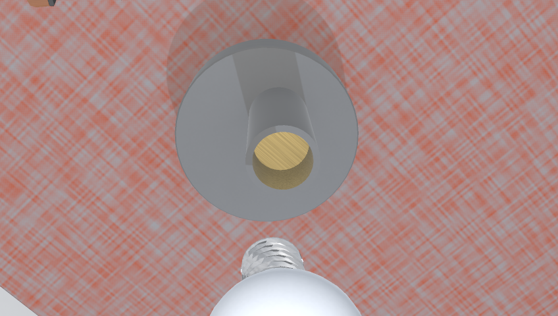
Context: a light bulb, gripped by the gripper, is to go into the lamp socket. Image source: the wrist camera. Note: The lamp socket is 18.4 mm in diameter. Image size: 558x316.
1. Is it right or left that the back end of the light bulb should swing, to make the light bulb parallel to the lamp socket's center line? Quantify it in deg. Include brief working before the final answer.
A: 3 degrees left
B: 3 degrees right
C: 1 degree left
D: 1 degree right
Leading end at (271, 263)
20 mm back along its center line: (278, 305)
If it were straight, that would be at (273, 305)
The difference has a component of 5.0 px right
At about 4.21 px/mm, that's 5.0 / 4.21 = 1.2 mm
Its back end leans asin(1.2 / 20) = 3° that way, so its leading end points left
Answer: A

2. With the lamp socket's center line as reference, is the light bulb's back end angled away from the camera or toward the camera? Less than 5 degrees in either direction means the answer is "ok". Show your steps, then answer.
If it were straight, the light bulb would be seen about 30° from end-on
It's seen about 30° from end-on
Its back end leans 30 - 30 = 0°
Answer: ok

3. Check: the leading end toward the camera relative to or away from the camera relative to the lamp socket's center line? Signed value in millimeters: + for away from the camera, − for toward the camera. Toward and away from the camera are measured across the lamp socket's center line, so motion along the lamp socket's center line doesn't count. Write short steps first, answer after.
Leading end at (271, 263), lamp socket at (282, 161)
Gap along the axis ≈ 25.5 mm
Pushed straight in, it lands at (270, 222)
Its miss has a component of 60.0 px away from the camera
Scale that way ≈ 3.02 px/mm
Offset = 60.0 / 3.02 = 19.9 mm
Answer: +19.9

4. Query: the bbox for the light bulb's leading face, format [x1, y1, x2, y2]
[243, 237, 299, 288]

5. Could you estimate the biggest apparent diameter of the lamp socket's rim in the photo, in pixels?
61 px

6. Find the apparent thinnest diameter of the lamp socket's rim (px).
57 px

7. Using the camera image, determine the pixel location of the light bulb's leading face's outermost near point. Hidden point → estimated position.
(270, 238)

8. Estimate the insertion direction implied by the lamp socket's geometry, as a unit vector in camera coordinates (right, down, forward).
[-0.03, -0.33, 0.94]

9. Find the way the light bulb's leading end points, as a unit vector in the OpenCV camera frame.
[-0.09, -0.33, 0.94]

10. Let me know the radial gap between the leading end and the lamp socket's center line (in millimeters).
20.4 mm
